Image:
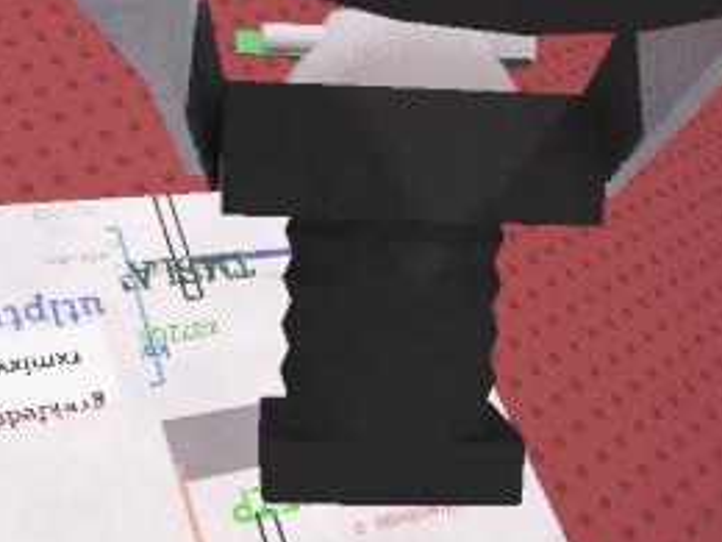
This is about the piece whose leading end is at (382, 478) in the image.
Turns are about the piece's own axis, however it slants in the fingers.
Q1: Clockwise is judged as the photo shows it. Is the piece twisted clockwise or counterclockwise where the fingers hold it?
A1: Counterclockwise
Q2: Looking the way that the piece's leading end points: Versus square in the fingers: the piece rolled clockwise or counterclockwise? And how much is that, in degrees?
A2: Counterclockwise, 7°
